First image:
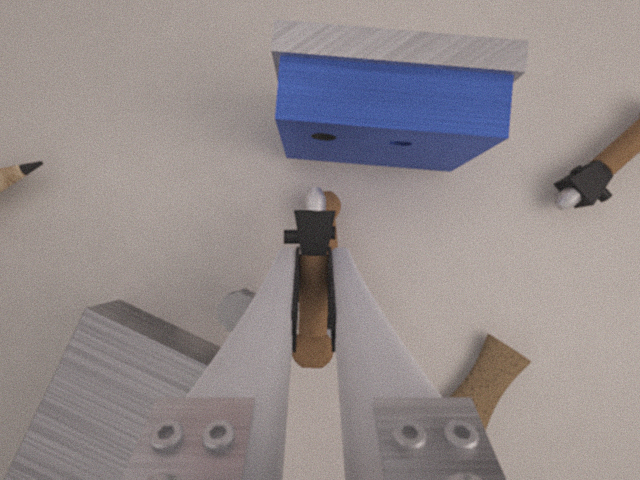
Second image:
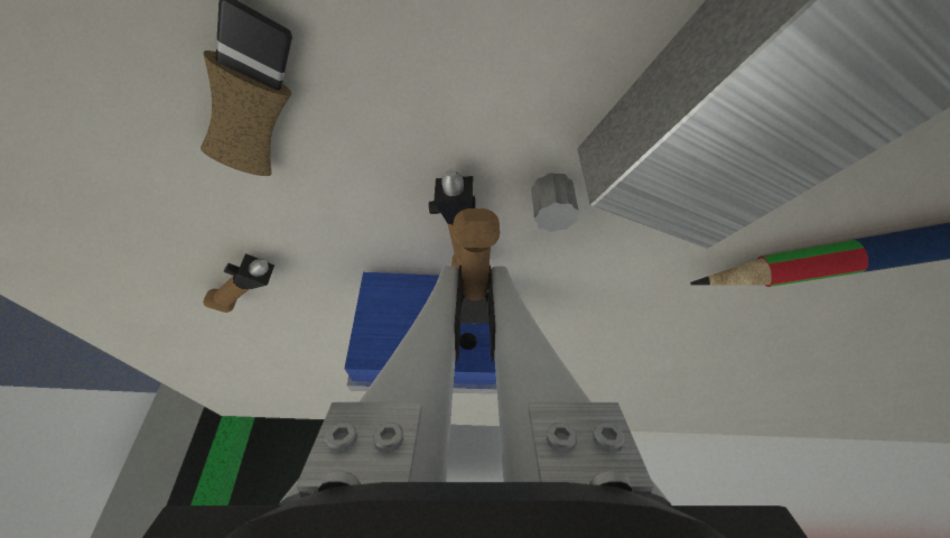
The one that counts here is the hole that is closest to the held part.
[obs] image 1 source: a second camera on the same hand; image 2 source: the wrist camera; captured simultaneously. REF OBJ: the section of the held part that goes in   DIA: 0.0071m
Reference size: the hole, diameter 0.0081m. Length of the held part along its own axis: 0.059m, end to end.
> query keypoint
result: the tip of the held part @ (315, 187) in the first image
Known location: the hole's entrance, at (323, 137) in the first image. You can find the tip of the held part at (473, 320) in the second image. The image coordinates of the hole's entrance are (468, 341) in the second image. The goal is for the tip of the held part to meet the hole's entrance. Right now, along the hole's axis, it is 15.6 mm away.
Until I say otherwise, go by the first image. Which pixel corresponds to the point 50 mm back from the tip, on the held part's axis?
(312, 339)
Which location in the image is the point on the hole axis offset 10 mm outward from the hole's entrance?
(320, 168)
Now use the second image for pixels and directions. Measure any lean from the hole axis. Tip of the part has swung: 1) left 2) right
2
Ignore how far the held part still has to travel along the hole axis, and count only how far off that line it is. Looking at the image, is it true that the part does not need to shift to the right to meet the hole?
Yes
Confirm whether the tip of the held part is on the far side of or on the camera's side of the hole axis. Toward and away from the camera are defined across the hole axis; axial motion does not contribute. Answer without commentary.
far side
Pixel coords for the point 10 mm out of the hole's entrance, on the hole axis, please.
(469, 332)
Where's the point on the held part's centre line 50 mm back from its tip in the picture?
(476, 236)
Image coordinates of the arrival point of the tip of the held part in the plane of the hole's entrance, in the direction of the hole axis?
(471, 334)
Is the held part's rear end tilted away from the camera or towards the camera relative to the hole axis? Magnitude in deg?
away, 5.4°
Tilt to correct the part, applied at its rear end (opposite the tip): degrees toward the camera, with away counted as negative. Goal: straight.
5.4°
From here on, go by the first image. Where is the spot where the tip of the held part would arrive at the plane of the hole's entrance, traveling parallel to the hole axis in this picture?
(319, 139)
